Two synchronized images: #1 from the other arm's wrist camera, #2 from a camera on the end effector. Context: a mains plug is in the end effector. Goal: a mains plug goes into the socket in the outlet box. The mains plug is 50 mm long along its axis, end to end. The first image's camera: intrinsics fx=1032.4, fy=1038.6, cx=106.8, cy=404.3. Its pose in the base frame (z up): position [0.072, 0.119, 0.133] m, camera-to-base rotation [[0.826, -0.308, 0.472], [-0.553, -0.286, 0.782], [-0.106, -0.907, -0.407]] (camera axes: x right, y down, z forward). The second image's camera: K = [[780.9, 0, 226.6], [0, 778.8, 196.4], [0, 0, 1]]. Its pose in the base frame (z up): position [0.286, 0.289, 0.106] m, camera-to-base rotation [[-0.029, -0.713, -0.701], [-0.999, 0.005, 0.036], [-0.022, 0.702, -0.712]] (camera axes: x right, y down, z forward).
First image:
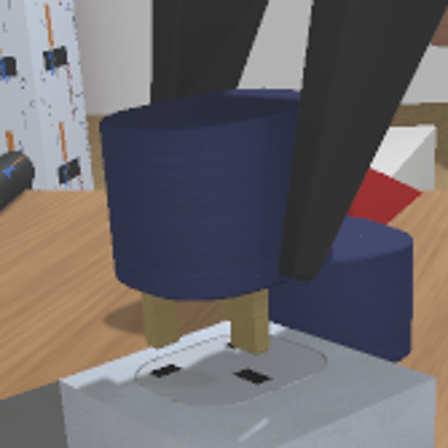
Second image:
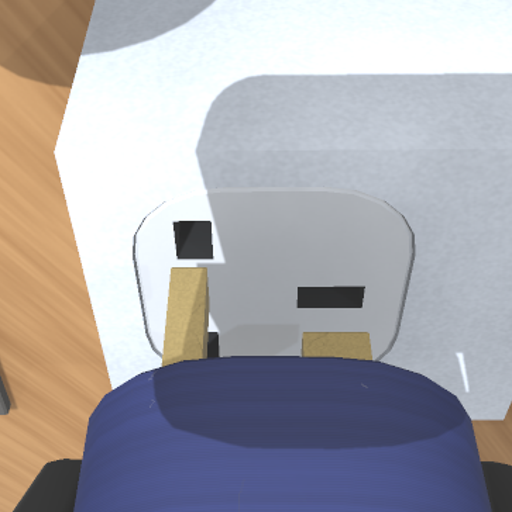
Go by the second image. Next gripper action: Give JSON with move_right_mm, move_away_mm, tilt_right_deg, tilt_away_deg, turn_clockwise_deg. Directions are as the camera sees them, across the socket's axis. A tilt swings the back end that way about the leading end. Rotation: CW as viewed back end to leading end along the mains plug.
{"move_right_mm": 0.0, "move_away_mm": -0.1, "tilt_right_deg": 0, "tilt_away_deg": 0, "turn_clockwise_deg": 0}
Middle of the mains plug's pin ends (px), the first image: [228, 340]
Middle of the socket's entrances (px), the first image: [230, 367]
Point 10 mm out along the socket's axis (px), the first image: [227, 325]
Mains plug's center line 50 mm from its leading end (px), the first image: [214, 107]
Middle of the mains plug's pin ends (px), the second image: [273, 338]
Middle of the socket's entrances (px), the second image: [272, 297]
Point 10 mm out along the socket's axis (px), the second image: [273, 363]
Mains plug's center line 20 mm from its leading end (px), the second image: [277, 496]
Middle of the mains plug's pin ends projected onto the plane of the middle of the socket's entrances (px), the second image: [272, 297]
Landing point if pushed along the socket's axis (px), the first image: [229, 367]
